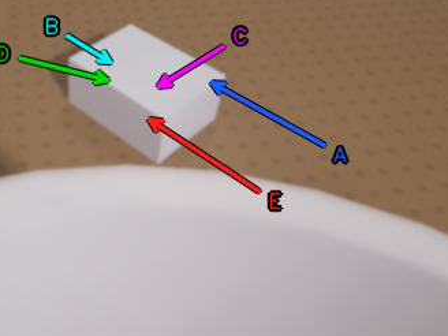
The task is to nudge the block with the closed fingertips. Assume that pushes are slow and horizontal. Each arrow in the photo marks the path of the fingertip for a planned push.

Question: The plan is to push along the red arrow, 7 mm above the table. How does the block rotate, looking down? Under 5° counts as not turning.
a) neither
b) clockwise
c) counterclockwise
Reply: b
